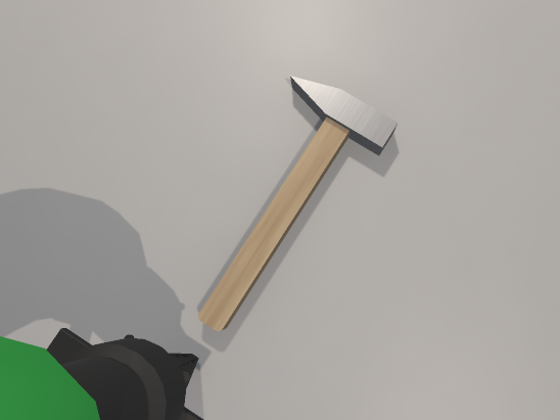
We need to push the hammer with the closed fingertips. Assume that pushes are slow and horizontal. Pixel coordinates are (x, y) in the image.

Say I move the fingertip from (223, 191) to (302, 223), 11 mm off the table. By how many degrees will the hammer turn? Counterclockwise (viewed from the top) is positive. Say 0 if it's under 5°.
22
